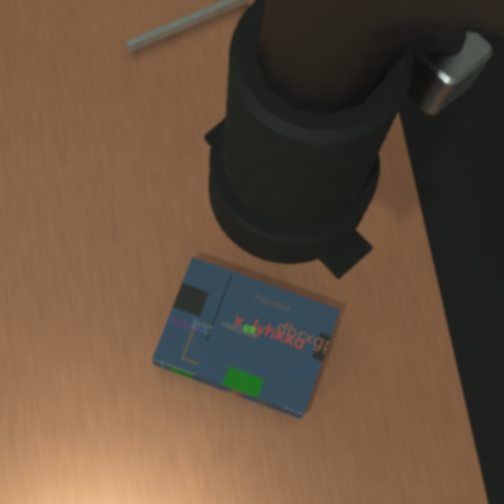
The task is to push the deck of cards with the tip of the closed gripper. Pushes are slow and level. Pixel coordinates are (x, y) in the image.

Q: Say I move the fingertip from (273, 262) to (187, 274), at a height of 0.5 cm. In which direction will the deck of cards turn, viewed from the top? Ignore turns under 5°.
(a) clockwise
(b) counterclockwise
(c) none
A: b
